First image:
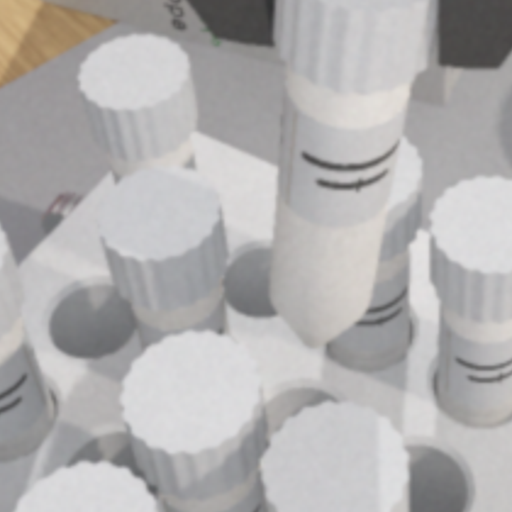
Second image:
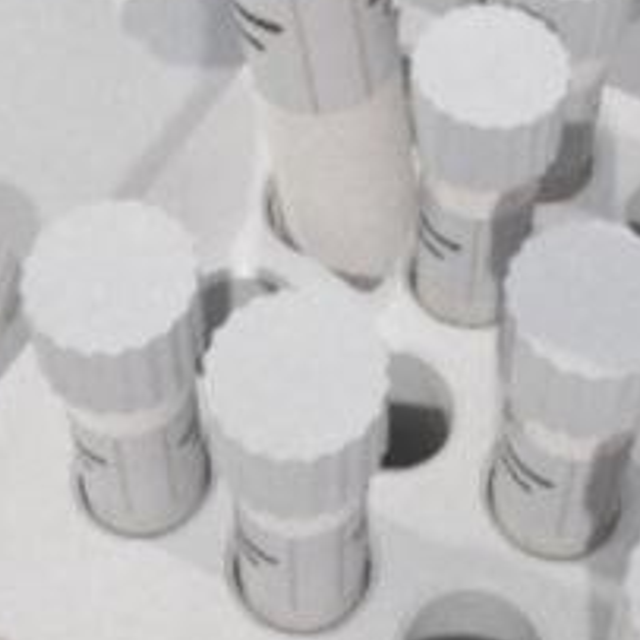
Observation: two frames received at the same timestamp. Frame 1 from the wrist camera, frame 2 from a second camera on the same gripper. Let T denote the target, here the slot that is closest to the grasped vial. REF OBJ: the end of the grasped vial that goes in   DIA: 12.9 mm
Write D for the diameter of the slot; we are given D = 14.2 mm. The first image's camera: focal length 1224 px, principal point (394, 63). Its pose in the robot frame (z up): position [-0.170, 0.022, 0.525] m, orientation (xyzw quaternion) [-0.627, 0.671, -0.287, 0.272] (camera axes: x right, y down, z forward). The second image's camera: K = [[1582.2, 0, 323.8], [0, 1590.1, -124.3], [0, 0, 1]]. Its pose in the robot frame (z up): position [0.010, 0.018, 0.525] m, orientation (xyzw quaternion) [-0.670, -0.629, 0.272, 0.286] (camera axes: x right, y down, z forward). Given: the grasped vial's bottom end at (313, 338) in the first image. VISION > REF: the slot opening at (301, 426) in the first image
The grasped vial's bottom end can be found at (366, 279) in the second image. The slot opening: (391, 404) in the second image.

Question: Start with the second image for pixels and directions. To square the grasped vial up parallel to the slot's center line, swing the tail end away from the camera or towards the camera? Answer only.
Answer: towards

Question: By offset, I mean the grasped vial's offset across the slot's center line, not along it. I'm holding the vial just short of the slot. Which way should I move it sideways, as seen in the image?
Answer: Right.

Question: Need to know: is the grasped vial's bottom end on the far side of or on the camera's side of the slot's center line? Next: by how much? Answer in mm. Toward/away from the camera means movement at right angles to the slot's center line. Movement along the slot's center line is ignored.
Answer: far side, 0.6 mm

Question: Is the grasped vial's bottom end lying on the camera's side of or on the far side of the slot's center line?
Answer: far side

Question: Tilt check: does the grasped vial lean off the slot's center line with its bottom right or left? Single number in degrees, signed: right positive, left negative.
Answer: 7

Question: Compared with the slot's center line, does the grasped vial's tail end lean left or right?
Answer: left
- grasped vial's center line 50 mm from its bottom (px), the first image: (348, 79)
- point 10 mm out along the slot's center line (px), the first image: (296, 389)
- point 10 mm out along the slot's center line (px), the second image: (394, 357)
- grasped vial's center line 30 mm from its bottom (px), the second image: (328, 80)
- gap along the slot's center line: 23.7 mm
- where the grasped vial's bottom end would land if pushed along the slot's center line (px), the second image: (363, 398)
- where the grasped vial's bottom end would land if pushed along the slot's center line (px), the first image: (321, 430)

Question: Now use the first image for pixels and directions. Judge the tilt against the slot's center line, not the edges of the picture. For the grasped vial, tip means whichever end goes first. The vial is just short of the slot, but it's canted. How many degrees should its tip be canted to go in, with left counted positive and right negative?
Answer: -7°

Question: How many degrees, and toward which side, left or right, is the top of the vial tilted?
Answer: 7 degrees, right
